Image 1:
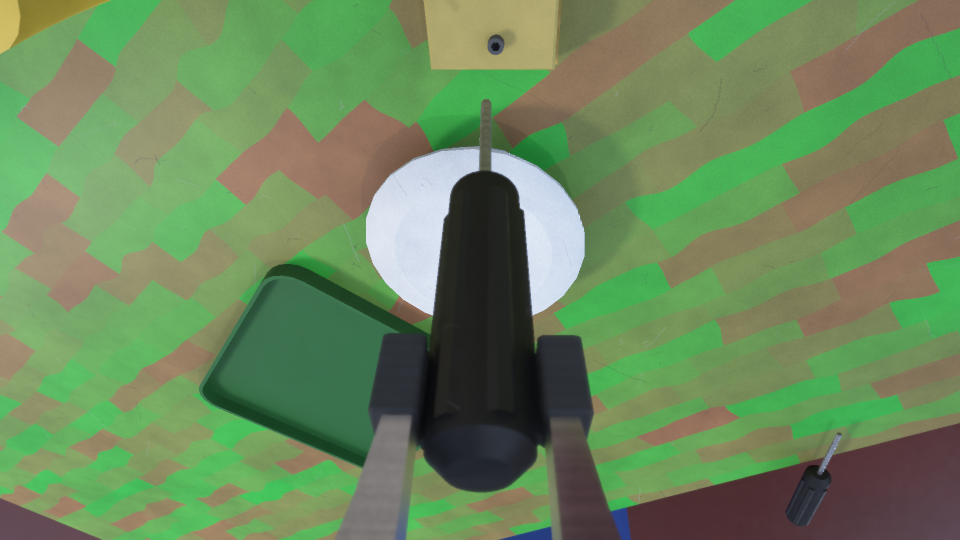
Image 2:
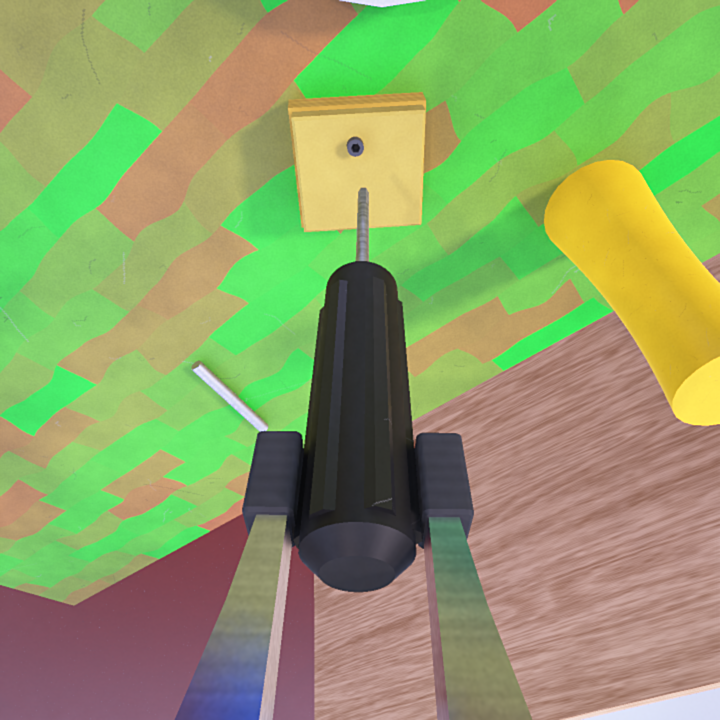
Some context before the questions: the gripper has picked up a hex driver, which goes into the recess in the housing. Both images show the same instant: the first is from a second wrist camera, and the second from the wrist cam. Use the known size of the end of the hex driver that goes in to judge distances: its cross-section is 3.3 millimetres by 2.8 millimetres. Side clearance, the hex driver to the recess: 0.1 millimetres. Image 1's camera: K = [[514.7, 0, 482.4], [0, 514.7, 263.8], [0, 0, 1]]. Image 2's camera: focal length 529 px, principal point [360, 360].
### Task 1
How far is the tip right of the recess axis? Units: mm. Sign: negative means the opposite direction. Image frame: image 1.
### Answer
0.1

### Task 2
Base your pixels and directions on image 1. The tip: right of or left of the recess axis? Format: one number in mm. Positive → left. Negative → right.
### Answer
-0.1

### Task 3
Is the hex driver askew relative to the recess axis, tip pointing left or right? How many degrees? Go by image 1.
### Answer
left, 4°

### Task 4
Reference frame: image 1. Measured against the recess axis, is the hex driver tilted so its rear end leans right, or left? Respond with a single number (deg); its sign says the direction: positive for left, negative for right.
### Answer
-4

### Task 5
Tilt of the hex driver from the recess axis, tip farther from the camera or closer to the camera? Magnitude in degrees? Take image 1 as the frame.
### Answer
farther, 3°
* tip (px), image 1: [486, 102]
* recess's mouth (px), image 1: [495, 46]
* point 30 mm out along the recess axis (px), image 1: [489, 83]
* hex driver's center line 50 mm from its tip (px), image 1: [484, 194]
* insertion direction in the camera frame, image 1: [0.09, -0.70, 0.71]
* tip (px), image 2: [363, 191]
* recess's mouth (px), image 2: [355, 148]
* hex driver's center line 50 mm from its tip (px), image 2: [361, 285]
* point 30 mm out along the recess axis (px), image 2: [360, 178]
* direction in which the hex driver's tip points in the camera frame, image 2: [0.01, -0.67, 0.74]
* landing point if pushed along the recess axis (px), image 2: [355, 146]
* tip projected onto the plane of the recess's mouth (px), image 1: [495, 48]
